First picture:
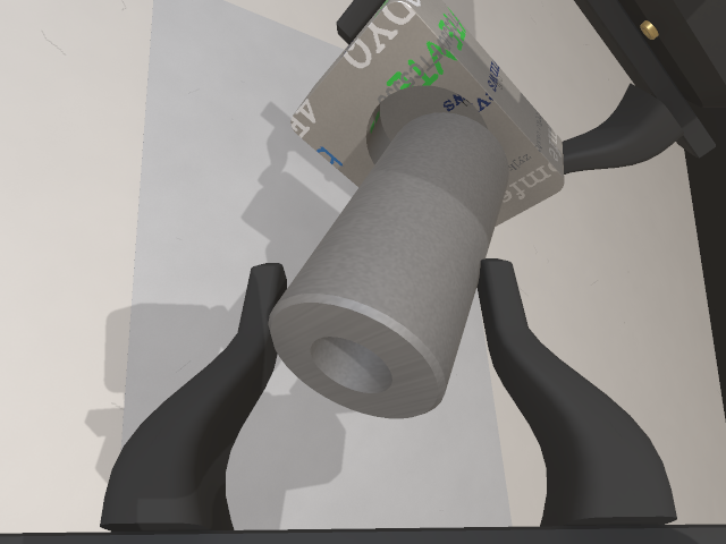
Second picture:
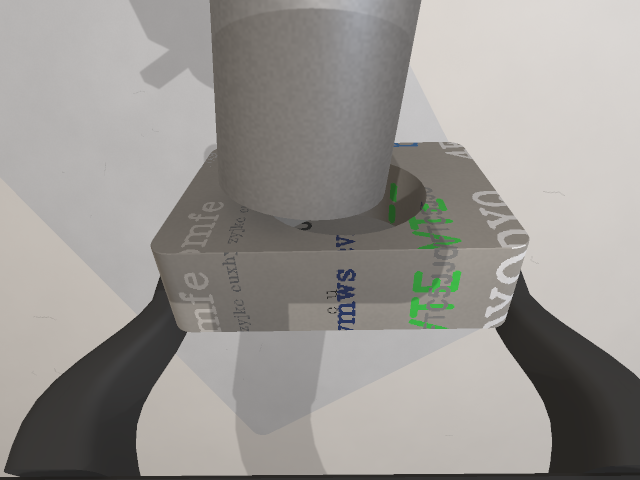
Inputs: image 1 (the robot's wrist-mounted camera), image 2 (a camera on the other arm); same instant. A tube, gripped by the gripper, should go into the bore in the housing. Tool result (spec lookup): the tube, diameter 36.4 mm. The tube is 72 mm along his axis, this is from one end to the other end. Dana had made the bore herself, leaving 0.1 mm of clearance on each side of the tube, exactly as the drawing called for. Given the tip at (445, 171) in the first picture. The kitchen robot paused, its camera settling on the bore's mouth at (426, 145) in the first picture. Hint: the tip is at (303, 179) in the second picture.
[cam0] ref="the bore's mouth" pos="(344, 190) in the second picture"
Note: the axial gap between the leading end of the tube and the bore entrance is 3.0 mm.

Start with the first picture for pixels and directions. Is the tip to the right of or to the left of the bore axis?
Right
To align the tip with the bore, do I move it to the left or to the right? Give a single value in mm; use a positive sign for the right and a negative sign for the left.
-7.6
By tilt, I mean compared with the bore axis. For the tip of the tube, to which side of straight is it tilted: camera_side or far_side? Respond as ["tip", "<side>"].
["tip", "far_side"]
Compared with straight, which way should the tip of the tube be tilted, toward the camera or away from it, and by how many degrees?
Toward the camera, 2°
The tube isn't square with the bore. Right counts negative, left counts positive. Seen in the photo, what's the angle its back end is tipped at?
7°
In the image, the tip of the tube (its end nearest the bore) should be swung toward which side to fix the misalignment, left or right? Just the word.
left
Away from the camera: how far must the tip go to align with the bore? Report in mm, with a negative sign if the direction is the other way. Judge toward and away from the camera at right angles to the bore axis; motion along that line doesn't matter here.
-4.8
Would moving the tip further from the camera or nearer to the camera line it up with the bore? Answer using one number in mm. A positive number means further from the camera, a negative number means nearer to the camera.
-4.8
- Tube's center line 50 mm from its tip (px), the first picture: (389, 286)
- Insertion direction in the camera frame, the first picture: [0.24, -0.72, 0.65]
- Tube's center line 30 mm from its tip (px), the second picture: (314, 28)
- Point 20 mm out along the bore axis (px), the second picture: (343, 100)
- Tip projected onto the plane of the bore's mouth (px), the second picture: (304, 191)
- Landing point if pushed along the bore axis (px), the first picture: (447, 165)
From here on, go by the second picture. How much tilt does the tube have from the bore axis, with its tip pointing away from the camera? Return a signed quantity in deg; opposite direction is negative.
-2
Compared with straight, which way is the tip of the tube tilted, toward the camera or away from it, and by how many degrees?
Toward the camera, 2°
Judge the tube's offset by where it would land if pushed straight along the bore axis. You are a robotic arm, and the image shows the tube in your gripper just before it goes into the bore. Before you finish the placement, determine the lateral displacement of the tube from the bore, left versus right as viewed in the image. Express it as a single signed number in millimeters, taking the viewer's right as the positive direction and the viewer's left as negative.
-9.0 mm
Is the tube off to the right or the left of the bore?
It's off to the left.
